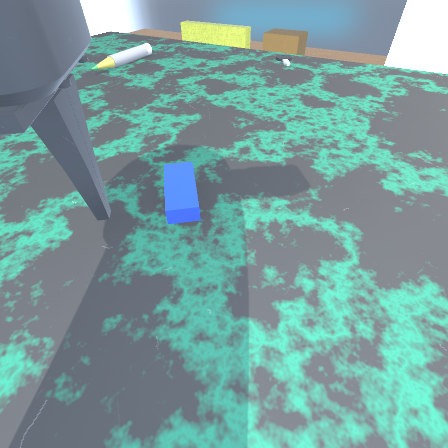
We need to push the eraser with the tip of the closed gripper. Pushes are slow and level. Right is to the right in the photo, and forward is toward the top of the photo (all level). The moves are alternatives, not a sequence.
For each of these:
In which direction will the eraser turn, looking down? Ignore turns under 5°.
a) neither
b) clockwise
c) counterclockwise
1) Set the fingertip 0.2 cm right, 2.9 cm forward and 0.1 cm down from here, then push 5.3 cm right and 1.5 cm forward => b
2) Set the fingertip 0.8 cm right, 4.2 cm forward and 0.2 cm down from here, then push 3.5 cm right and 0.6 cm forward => b
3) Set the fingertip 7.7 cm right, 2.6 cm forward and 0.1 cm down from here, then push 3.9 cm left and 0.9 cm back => b
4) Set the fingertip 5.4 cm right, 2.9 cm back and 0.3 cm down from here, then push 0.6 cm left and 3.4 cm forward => a
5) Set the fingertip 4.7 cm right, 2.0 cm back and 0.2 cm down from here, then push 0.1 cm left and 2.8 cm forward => a
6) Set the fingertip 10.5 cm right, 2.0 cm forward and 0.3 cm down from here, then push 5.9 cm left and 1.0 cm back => b
